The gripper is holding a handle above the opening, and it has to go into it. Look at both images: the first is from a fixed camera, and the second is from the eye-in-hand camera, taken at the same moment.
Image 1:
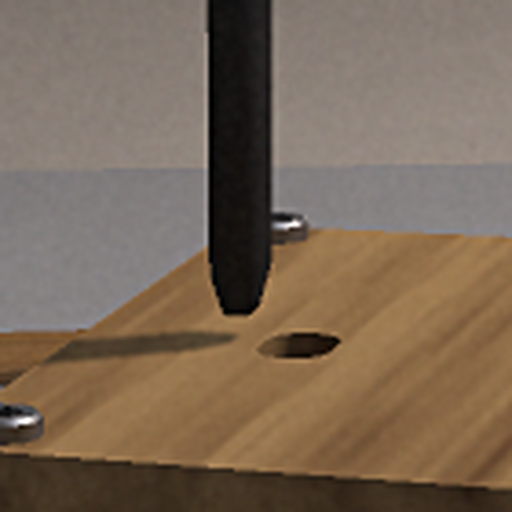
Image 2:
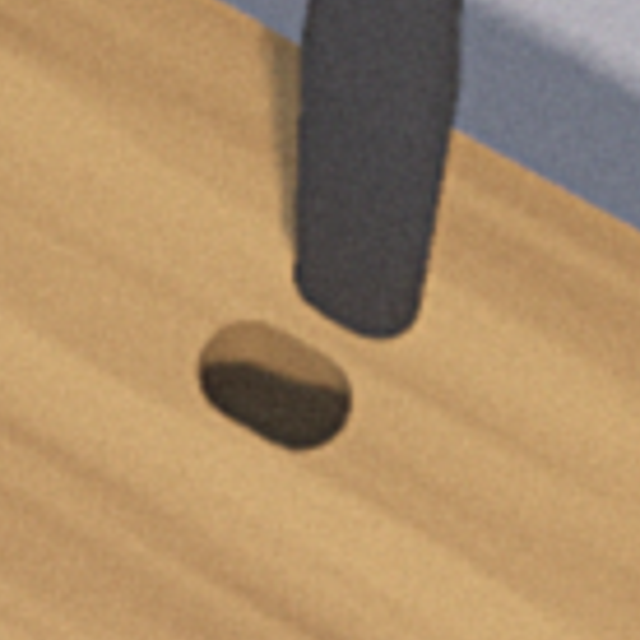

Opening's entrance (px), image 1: (298, 345)
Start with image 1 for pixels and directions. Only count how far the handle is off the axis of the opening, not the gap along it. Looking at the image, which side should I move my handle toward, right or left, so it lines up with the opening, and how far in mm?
Right, 5 mm
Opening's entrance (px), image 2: (274, 385)
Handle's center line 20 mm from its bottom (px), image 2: (366, 198)
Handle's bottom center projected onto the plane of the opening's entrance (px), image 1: (240, 336)
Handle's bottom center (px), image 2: (354, 310)
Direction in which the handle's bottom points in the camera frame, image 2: [0.05, 0.34, 0.94]
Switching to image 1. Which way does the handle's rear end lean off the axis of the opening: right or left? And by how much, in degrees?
Left, 1 degree
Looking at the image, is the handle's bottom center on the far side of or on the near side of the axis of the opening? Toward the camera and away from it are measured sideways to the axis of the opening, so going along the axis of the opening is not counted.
Far side
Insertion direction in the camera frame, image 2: [0.02, 0.31, 0.95]
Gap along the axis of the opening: 3 mm
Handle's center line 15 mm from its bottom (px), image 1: (240, 150)
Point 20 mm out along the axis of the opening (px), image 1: (303, 129)
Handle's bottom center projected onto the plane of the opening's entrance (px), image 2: (352, 321)
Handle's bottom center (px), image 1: (241, 309)
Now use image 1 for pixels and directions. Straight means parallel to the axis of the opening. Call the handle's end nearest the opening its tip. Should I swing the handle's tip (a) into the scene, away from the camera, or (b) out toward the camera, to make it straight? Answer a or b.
b
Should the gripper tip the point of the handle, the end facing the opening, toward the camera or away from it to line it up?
Toward the camera
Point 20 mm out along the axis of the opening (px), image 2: (287, 293)
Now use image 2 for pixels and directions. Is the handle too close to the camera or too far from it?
Too far
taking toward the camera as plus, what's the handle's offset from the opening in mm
-5 mm
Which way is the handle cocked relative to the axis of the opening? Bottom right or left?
Right
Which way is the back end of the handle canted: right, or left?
It's canted left.
